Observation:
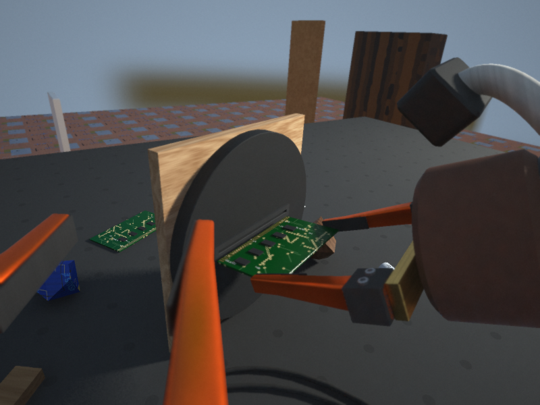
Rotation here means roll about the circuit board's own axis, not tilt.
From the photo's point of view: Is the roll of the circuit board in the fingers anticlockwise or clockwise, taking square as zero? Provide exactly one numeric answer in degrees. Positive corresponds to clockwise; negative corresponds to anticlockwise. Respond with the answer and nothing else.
0

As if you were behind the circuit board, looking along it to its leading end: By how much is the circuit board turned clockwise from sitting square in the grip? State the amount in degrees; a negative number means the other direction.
0
